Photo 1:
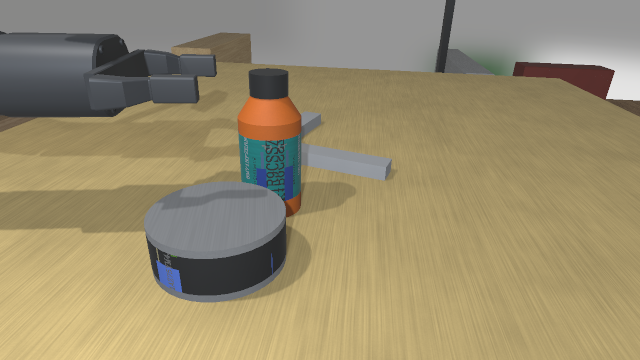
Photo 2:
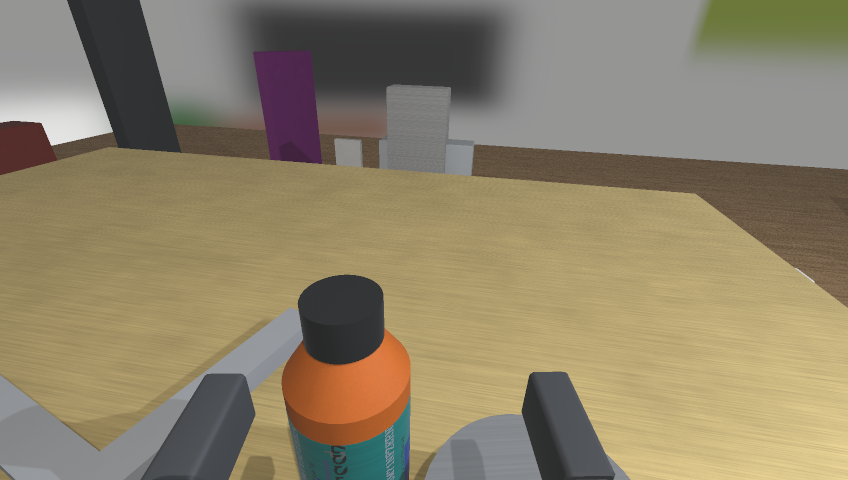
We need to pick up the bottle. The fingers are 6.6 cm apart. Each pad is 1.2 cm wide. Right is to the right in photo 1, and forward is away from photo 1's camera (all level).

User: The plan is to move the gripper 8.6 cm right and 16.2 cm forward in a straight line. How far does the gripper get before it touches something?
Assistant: About 5.2 cm
